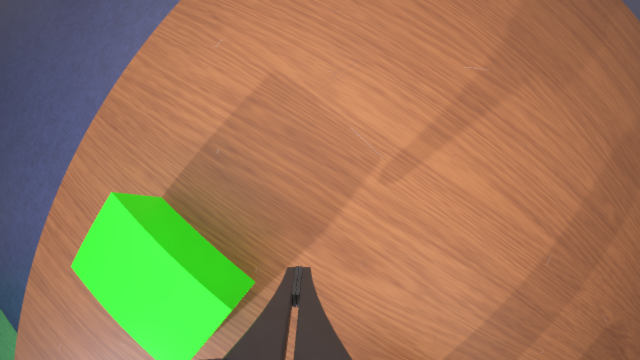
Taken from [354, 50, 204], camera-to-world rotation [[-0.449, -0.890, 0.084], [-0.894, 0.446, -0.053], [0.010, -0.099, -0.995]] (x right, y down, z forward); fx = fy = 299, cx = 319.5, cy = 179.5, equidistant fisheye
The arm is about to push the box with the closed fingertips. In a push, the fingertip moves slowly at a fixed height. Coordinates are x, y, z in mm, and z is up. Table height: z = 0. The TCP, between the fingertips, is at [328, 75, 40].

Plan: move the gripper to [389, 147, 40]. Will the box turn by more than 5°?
Yes.

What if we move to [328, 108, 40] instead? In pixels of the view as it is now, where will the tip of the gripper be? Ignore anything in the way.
[248, 295]

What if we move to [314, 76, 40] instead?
[308, 294]
